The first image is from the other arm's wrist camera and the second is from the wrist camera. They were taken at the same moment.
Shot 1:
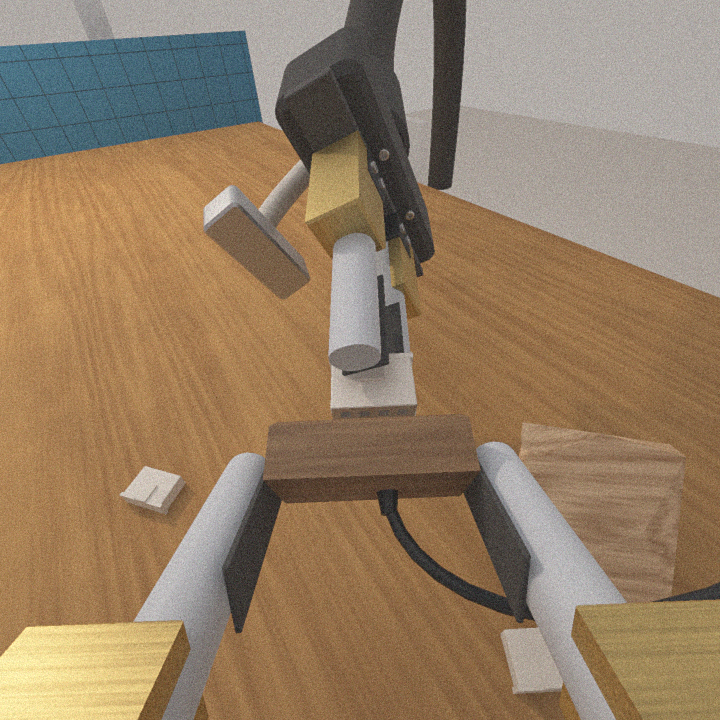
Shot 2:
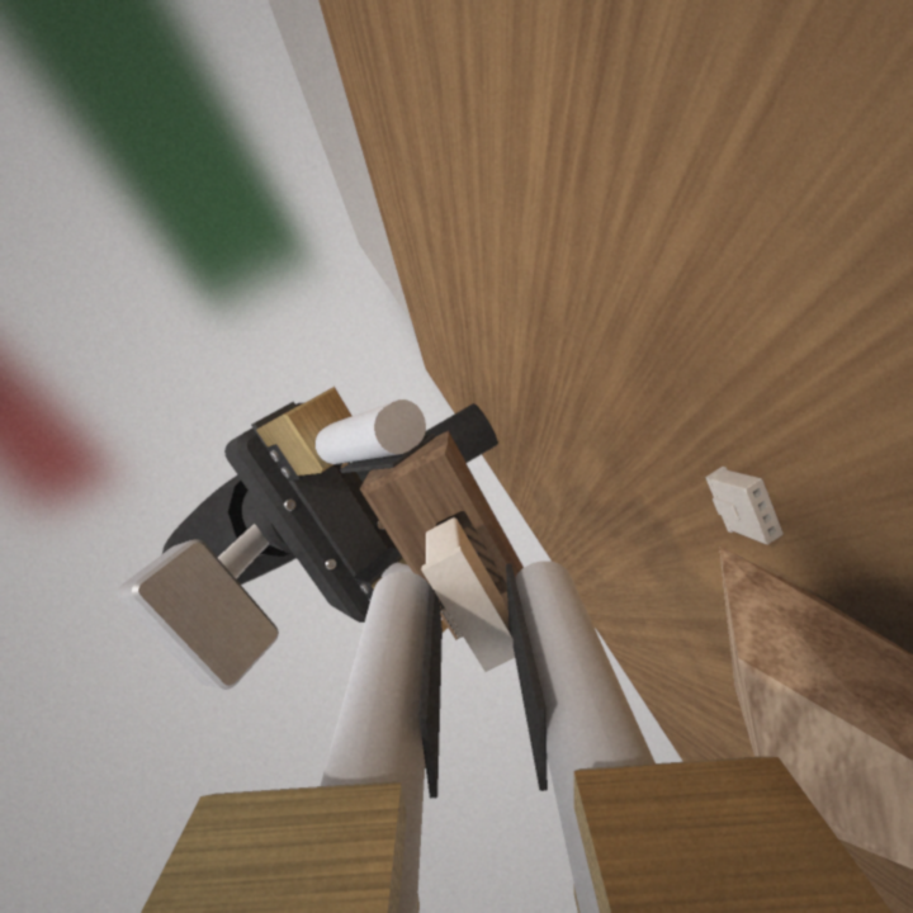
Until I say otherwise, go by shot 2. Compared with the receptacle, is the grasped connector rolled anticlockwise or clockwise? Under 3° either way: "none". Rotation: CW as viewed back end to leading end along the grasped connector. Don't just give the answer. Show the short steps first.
Across its leading end, its midline runs from (450, 575) to (480, 559)
Matched to the receptacle, that would run from (450, 575) to (480, 559)
So it's rolled about 0°
So: none
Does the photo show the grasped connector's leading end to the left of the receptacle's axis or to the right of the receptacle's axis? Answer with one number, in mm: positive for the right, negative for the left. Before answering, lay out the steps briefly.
Leading end at (465, 567), receptacle at (473, 557)
Gap along the axis ≈ 8.0 mm
Pushed straight in, it lands at (465, 552)
Its miss has a component of 7.7 px to the left
Scale that way ≈ 3.7 px/mm
Offset = 7.7 / 3.7 = 2.1 mm
So: -2.1
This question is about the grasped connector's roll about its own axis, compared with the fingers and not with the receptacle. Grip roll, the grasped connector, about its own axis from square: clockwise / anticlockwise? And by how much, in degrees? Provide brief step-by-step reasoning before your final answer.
Across its leading end, its midline runs from (450, 575) to (480, 559)
Square in the fingers, that would run from (448, 569) to (482, 565)
So it's rolled about 24° anticlockwise
So: 24° anticlockwise
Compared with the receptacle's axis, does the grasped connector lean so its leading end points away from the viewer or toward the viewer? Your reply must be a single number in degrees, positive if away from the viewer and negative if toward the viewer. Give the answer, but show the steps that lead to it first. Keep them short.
If it were straight, the grasped connector would be seen about 30° from end-on
It's seen about 29° from end-on
Its back end leans 30 - 29 = 1° toward the viewer, so its leading end points away from the viewer
So: 1
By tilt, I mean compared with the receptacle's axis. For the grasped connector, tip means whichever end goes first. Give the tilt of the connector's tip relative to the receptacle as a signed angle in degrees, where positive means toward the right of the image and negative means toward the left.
-4°
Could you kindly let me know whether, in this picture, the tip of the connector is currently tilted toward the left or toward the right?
The tip is tilted toward the left.
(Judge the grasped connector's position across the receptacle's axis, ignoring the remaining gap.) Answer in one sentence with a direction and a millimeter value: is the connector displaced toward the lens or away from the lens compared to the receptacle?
It is displaced 1.8 mm toward the lens.
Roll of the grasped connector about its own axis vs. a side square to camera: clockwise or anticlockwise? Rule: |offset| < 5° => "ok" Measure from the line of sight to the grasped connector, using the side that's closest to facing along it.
Anticlockwise
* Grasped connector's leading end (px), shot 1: (374, 413)
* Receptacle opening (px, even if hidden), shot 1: (383, 438)
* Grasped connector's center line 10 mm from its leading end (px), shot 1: (372, 386)
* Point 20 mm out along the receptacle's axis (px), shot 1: (379, 382)
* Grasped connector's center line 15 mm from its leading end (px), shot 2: (471, 600)
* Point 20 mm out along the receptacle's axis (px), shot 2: (476, 601)
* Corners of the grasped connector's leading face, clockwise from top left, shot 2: (424, 532), (455, 516), (504, 600), (475, 615)
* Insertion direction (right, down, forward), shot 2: [0.00, -0.29, 0.96]
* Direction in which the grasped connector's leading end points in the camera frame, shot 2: [-0.06, -0.25, 0.97]
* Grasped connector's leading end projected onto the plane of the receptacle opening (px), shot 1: (375, 437)
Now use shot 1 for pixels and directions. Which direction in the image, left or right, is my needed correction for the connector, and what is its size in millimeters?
Right, 2.5 mm
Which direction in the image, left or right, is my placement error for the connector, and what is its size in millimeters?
Left, 2.5 mm
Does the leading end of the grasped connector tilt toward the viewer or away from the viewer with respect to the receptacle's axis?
Toward
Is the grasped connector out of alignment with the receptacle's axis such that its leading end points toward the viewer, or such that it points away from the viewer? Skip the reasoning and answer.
Toward
